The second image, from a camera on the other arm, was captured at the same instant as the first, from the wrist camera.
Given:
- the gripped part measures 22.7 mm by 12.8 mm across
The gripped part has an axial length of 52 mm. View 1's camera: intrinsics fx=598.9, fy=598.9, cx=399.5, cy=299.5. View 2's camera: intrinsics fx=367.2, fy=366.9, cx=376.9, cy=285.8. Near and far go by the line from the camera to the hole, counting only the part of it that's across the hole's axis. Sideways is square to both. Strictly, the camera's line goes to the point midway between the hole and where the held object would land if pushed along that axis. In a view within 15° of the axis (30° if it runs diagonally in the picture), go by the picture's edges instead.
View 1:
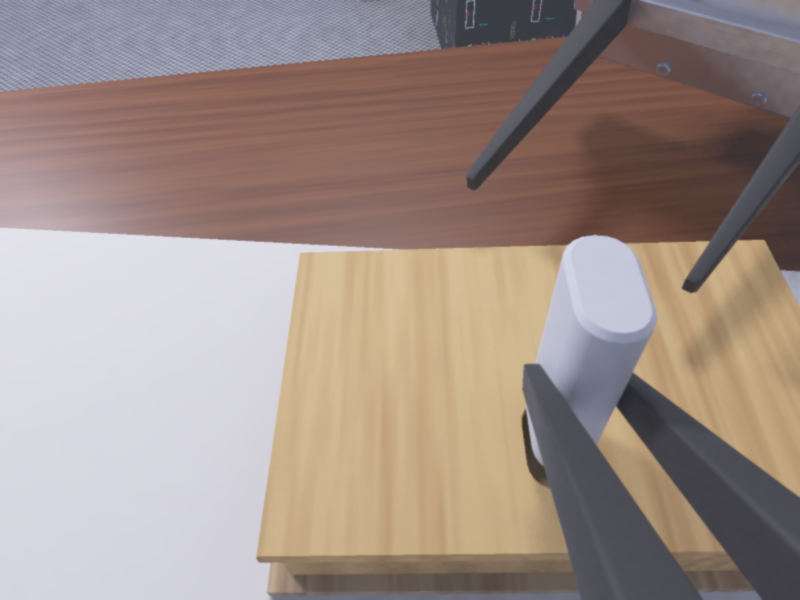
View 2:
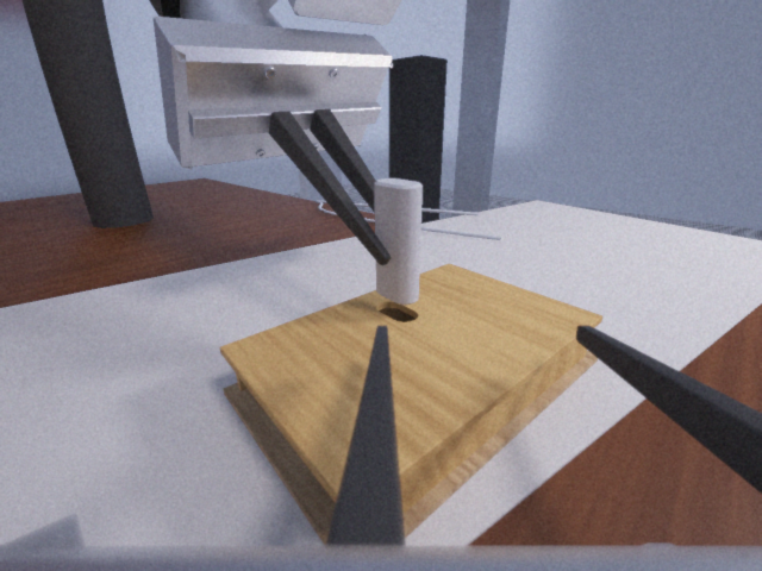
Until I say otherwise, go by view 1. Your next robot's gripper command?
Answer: It's lined up and straight, so push it straight in.

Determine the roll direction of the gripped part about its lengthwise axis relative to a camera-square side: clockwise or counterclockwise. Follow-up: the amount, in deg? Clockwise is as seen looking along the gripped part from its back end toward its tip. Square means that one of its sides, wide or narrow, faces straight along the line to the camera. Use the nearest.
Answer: Counterclockwise, 26°
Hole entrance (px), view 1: (551, 442)
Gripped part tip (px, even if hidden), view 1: (556, 428)
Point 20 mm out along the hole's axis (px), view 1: (566, 401)
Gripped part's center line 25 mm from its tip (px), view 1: (577, 369)
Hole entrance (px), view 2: (396, 311)
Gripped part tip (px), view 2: (397, 296)
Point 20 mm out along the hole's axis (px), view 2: (397, 272)
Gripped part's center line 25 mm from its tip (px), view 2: (397, 244)
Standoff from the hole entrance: 8.0 mm
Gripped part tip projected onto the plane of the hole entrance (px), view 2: (396, 311)
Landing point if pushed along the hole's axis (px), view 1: (551, 443)
